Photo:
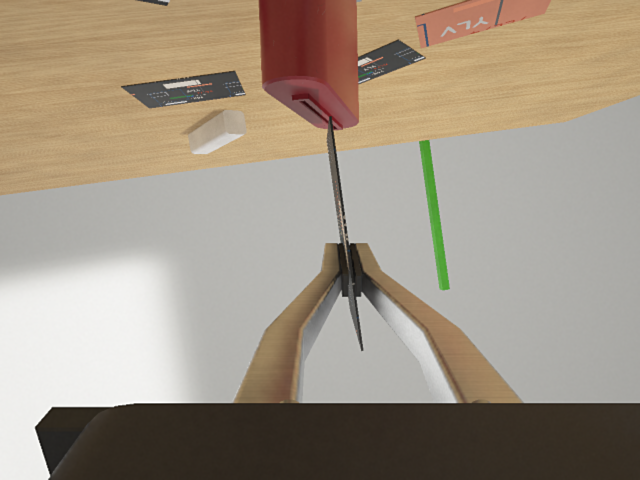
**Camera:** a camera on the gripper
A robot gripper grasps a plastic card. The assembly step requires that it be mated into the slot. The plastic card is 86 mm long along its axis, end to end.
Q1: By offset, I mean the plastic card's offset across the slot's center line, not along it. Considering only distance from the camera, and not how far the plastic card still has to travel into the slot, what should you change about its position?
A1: Move it farther from the camera
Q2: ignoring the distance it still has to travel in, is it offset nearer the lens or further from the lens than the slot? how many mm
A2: nearer the lens, 4.4 mm
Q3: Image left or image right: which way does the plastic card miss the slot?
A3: Image right
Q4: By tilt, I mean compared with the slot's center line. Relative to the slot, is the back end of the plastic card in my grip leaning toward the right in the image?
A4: Yes
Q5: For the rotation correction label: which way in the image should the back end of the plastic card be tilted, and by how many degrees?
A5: Left, 6°
